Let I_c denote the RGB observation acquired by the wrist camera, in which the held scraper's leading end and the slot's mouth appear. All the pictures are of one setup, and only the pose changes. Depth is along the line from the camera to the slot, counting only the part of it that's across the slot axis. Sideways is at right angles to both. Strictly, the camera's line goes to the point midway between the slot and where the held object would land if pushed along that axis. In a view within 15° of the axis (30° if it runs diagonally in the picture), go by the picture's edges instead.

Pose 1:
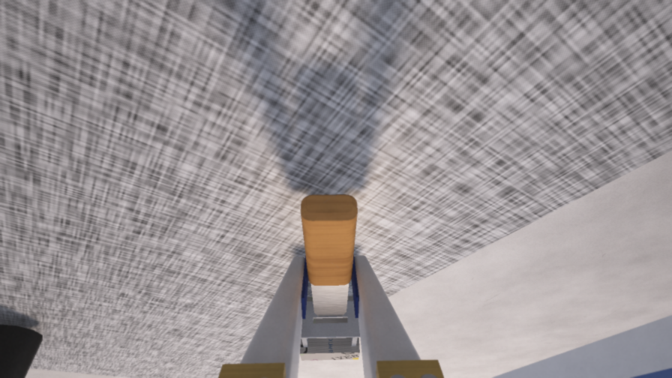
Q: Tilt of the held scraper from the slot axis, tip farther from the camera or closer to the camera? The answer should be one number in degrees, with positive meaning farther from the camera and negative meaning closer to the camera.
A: 0
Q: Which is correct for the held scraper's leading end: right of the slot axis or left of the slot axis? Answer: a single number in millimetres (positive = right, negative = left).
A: 0
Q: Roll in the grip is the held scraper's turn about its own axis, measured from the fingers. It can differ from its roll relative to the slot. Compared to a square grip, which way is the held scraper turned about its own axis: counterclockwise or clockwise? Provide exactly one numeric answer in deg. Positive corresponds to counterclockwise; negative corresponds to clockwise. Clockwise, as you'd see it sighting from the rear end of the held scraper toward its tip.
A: 0
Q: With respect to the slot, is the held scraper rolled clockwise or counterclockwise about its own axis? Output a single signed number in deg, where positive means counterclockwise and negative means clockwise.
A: 0
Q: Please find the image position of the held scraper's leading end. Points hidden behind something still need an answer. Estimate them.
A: (330, 316)
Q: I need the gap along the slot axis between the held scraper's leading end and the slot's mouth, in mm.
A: 7

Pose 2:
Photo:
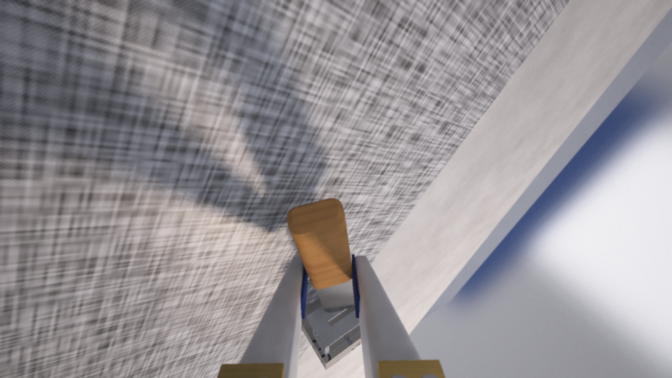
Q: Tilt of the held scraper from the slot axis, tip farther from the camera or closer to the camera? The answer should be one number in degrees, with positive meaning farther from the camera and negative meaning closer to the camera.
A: 4
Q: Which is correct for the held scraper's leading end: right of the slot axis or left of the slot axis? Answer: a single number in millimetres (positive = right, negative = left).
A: -2
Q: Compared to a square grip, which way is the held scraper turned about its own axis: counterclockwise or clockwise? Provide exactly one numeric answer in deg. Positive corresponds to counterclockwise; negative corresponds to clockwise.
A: 13
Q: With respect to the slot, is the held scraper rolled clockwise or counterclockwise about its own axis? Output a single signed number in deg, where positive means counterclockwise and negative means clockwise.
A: -21
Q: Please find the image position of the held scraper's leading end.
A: (340, 310)
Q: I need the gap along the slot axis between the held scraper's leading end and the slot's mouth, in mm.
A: 3

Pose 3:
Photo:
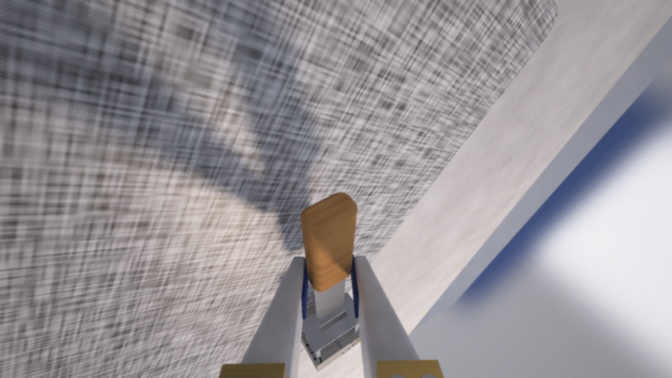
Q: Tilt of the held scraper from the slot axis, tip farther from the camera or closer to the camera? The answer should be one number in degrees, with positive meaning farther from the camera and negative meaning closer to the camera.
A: 2
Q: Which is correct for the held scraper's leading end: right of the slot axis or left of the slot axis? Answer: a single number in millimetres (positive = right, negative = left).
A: -2
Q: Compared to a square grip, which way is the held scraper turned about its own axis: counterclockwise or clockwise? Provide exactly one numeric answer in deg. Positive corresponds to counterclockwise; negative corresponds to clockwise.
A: 32
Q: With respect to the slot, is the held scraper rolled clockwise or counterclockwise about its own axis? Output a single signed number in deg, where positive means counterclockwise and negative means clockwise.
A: 0
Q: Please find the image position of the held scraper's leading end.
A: (330, 312)
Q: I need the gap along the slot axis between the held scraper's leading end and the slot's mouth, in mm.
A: 25

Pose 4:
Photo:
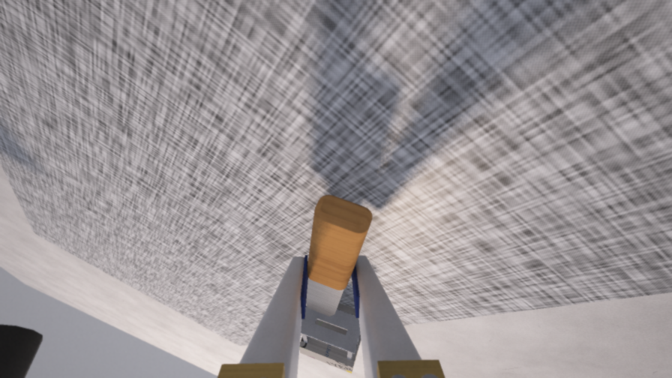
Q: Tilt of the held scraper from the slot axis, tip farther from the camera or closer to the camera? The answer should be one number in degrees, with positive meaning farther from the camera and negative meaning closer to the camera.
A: 3
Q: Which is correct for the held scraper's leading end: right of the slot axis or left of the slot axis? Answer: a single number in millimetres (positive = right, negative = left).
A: -7
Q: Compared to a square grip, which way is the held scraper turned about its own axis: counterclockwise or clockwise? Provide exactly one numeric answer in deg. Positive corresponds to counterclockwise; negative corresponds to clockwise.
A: -20
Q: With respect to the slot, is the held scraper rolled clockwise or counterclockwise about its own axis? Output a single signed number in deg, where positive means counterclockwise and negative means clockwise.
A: 1
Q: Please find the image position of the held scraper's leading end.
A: (318, 311)
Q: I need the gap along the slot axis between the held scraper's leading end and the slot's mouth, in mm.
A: 18

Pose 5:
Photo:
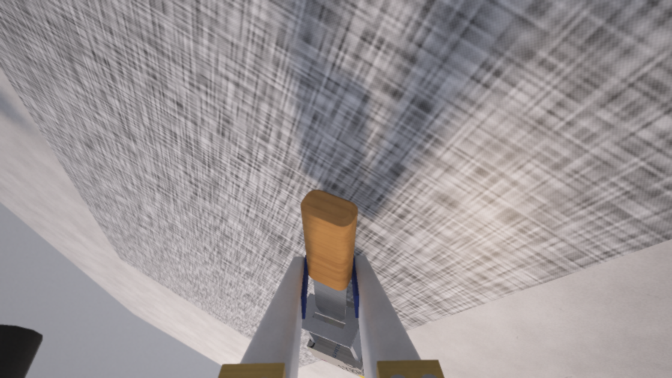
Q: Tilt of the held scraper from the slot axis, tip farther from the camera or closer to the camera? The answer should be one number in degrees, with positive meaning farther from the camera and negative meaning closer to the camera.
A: 12
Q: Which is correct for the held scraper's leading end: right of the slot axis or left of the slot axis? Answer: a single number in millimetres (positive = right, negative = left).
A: 2
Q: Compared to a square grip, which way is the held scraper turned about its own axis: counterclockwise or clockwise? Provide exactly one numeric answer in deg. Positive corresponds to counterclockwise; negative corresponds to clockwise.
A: -27
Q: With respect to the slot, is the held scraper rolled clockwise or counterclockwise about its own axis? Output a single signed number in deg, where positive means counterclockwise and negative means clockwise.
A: -1
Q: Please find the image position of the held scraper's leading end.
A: (330, 316)
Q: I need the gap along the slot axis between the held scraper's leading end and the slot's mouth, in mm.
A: 2

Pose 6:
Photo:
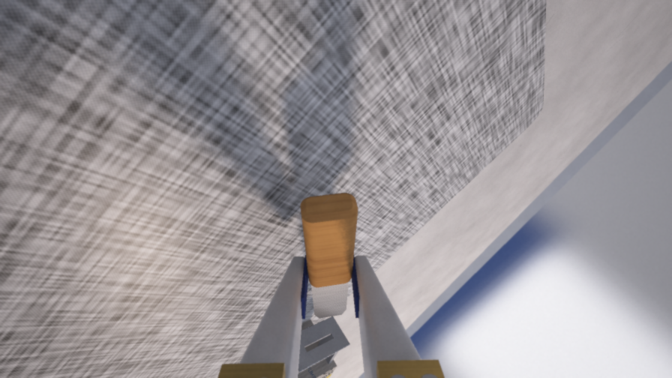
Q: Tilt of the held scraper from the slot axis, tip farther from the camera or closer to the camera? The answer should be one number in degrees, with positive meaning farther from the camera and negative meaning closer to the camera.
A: 18
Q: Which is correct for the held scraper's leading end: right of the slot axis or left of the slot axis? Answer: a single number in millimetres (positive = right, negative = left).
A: -2
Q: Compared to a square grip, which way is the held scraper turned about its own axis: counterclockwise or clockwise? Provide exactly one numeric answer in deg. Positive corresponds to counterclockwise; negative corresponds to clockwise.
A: 8
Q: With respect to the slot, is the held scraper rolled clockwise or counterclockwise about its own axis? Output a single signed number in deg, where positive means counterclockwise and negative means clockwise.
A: -23
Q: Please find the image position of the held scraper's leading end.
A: (330, 316)
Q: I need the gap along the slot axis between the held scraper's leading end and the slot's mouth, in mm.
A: 29

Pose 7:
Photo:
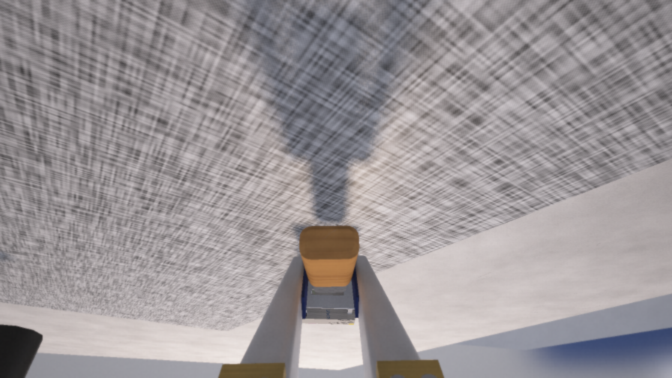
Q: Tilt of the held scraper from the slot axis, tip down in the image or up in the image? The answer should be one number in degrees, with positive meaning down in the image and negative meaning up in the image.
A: -7
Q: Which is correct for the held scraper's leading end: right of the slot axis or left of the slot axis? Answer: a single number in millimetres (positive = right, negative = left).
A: 2
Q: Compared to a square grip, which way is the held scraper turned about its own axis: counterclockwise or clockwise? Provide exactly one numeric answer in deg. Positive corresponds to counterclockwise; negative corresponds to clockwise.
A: 0
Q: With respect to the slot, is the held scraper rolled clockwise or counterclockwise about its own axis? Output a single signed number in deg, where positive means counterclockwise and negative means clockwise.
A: 3
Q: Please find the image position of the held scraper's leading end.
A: (330, 292)
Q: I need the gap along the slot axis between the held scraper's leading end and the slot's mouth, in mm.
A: 11

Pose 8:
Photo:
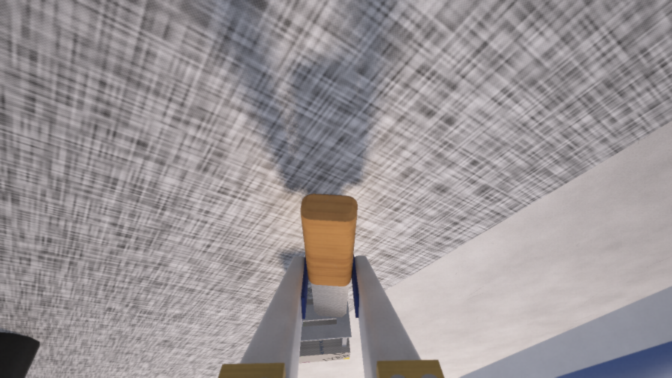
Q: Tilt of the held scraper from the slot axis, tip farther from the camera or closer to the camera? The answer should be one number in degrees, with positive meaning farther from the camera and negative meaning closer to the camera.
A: 0
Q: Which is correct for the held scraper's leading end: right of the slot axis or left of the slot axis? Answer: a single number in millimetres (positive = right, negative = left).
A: 7
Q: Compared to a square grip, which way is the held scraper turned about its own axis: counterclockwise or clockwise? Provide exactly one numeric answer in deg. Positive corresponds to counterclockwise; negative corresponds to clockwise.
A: -5
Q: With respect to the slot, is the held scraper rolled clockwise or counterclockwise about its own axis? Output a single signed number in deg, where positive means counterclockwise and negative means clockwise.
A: -9
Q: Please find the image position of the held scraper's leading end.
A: (330, 316)
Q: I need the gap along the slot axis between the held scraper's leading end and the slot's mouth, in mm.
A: 12
